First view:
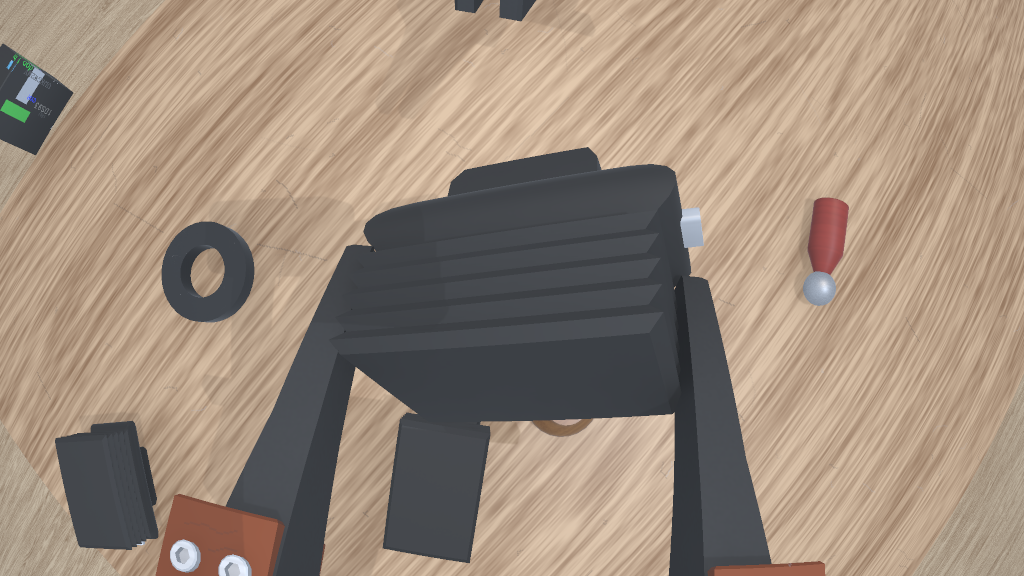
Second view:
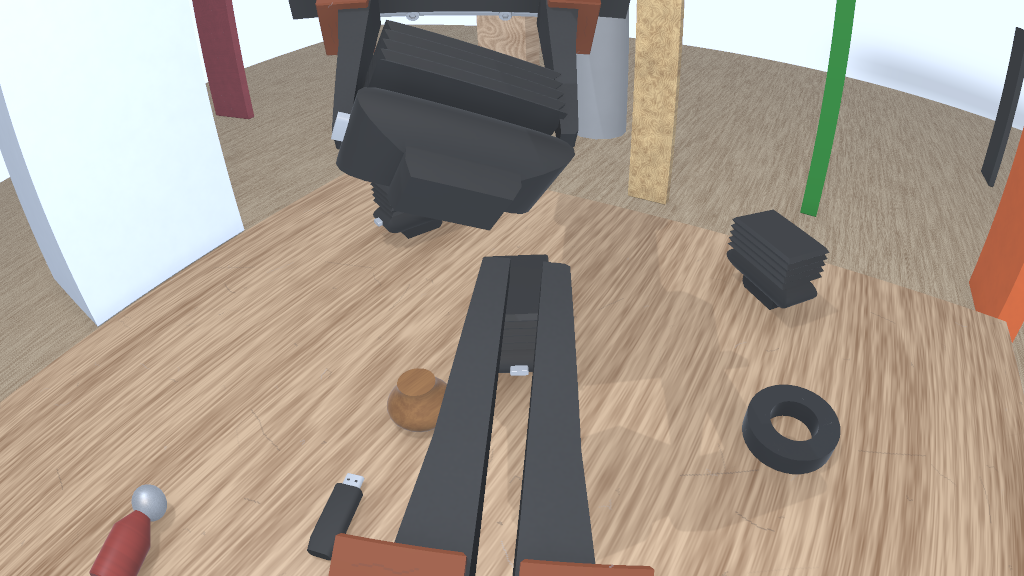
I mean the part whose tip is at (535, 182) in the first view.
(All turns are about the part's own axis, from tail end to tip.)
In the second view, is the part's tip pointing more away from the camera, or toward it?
toward
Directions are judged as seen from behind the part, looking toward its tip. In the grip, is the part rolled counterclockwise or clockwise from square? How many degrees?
counterclockwise, 21°
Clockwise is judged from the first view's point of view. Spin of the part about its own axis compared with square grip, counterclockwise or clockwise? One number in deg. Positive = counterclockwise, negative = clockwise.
21
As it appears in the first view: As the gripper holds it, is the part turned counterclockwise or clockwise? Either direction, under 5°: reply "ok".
counterclockwise
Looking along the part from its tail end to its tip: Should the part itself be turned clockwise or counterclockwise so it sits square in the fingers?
clockwise
